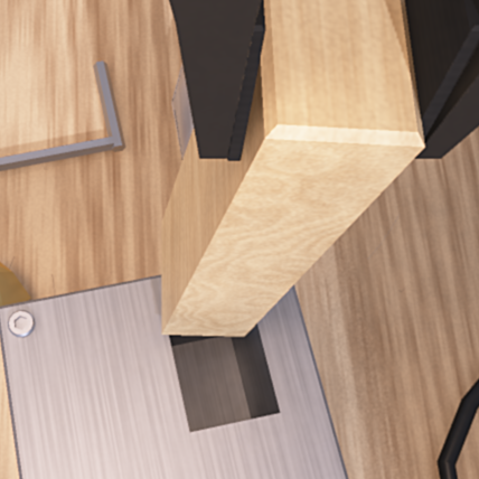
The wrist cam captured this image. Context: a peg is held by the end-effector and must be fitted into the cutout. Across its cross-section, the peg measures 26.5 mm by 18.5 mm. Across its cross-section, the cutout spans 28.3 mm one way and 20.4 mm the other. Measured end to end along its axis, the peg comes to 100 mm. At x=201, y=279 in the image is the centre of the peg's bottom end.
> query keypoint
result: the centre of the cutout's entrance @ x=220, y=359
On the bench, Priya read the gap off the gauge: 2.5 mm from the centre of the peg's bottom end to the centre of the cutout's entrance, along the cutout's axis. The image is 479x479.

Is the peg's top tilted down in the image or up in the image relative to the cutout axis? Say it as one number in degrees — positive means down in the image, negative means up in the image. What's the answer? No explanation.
0
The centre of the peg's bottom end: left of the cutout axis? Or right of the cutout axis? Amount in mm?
Left, 4.1 mm
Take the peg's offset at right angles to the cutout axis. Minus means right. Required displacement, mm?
-4.1 mm
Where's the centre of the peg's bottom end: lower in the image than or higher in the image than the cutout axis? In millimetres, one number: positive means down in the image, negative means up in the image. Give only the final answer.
-17.8
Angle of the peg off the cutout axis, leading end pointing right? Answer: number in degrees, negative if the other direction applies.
-6
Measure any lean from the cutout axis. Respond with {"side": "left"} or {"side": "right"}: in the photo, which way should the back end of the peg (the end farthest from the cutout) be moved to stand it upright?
{"side": "left"}
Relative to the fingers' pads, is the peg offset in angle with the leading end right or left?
Left
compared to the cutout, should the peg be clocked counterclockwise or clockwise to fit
counterclockwise
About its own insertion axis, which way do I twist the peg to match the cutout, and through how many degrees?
Counterclockwise, through 12 degrees.
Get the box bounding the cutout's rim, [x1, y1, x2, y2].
[162, 290, 280, 432]
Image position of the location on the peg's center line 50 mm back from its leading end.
x=248, y=197
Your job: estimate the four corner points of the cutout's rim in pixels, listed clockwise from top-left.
x=162, y=307, x=248, y=290, x=280, y=413, x=189, y=432
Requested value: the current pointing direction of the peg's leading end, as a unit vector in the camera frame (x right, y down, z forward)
[-0.11, 0.37, 0.92]
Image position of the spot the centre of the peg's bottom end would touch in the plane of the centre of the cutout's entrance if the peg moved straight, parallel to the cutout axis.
x=200, y=282
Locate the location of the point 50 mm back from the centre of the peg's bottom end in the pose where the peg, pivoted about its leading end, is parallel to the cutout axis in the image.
x=219, y=197
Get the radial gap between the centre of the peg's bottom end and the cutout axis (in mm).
18.2 mm
